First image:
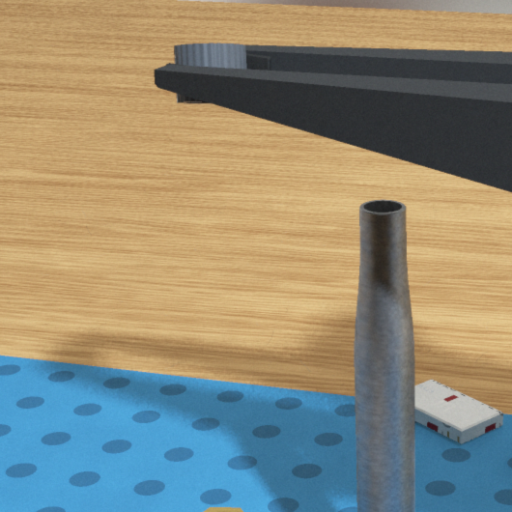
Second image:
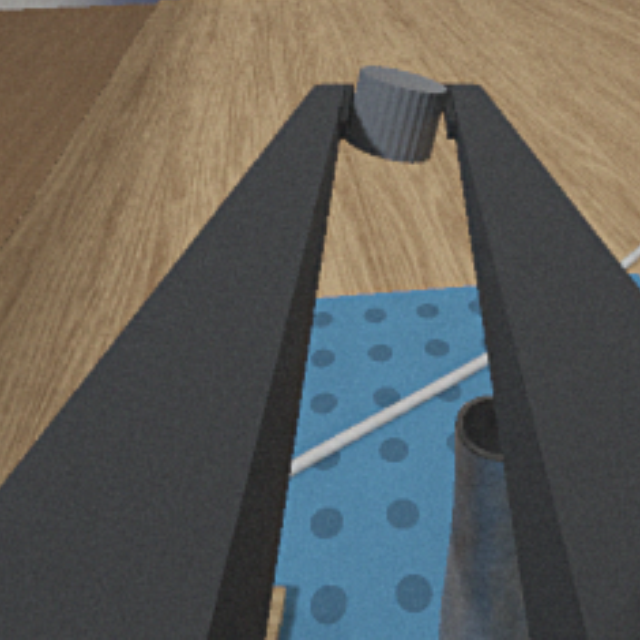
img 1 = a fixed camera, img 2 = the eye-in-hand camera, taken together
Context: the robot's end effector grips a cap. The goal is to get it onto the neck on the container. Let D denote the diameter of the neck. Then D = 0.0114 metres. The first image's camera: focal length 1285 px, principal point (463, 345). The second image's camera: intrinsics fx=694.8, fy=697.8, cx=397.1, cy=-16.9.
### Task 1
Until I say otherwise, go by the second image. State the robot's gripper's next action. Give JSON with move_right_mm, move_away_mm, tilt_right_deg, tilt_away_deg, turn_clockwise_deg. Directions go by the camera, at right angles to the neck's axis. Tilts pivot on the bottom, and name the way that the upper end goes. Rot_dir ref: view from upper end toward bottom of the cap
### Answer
{"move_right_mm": 17.8, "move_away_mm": -35.0, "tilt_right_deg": -13, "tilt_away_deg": -8, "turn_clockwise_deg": 0}

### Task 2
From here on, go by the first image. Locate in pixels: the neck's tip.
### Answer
(382, 206)

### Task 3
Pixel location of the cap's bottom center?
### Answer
(212, 102)

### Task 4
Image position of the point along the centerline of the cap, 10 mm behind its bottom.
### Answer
(210, 58)

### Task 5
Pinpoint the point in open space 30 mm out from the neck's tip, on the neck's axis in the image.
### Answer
(381, 83)

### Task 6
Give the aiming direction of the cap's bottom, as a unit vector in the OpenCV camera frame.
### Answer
[0.02, 0.99, 0.15]

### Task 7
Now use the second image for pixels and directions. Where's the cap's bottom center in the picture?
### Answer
(387, 146)

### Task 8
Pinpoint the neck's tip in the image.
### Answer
(496, 425)

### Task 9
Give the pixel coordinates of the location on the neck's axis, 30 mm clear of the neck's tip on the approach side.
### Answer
(502, 228)

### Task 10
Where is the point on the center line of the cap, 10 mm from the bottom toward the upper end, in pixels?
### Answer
(400, 93)

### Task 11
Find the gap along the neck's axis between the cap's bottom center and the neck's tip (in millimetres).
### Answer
26 mm

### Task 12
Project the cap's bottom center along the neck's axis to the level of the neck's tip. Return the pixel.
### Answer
(387, 272)

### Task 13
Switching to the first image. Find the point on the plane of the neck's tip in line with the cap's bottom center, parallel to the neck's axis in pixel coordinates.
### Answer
(219, 207)
